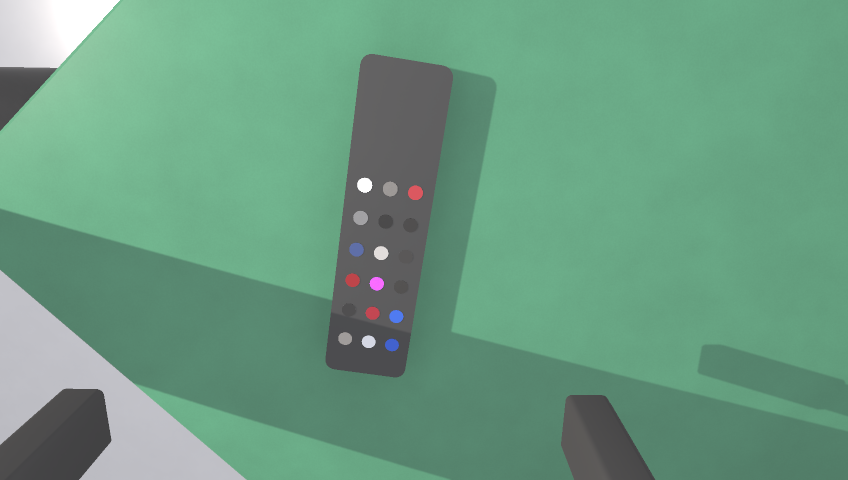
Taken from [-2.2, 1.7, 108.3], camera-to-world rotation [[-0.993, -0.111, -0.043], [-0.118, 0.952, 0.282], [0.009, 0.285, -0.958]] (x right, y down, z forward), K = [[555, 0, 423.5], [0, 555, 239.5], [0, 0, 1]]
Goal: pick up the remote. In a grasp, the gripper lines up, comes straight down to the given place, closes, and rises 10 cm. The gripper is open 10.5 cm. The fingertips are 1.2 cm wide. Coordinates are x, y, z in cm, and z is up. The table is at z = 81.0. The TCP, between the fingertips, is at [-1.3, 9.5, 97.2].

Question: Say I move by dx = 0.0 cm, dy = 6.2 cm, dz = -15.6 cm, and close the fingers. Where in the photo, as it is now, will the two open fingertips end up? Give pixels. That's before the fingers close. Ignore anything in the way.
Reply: [269, 344] and [467, 347]

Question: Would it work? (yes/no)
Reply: yes

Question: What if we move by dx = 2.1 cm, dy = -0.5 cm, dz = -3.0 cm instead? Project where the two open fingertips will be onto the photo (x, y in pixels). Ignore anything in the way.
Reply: [86, 328] and [464, 334]

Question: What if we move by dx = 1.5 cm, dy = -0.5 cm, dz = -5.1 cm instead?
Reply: [145, 301] and [479, 306]

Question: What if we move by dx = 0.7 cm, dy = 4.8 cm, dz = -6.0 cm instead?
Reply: [183, 432] and [475, 435]
